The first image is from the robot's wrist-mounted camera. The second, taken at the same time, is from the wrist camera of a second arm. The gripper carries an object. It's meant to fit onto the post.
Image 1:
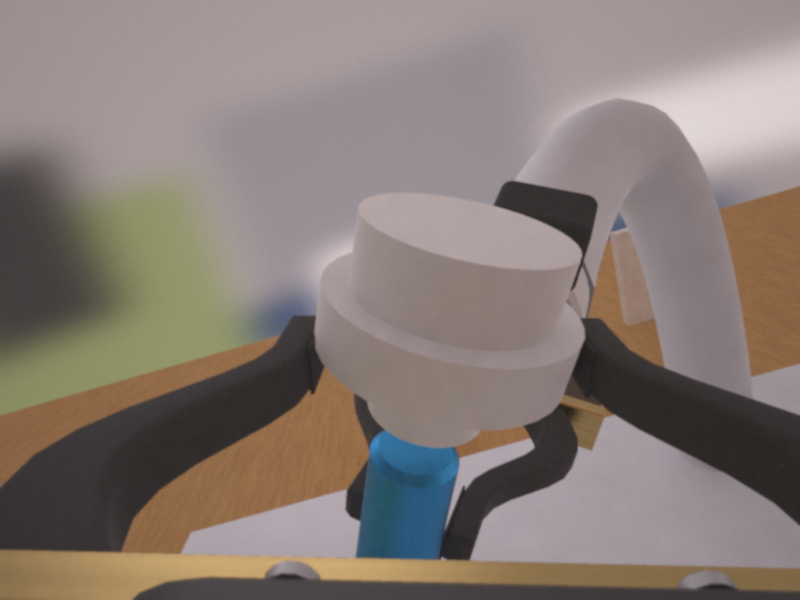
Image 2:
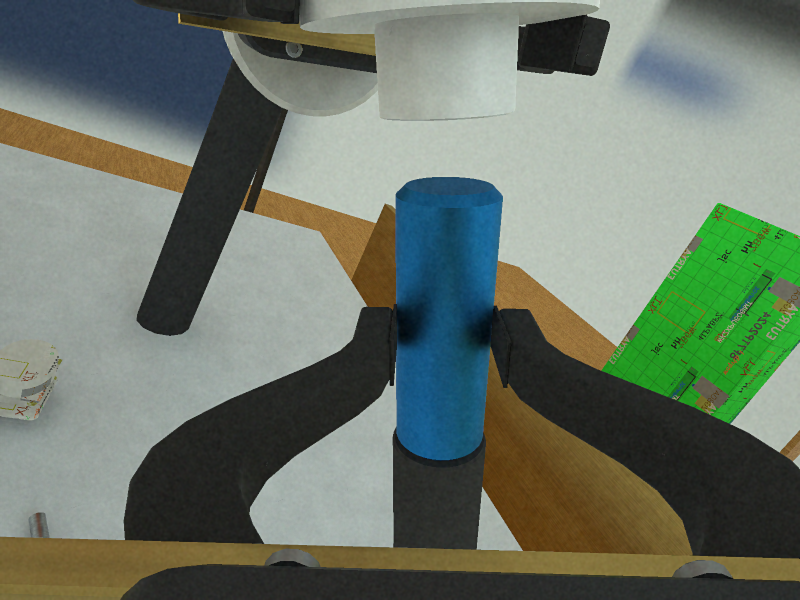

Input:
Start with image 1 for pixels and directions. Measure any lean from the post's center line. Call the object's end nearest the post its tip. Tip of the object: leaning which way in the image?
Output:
Left

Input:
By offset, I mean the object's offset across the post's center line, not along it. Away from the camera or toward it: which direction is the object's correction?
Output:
Away from the camera.

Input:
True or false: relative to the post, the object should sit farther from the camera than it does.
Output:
True

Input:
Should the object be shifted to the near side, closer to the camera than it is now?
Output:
No
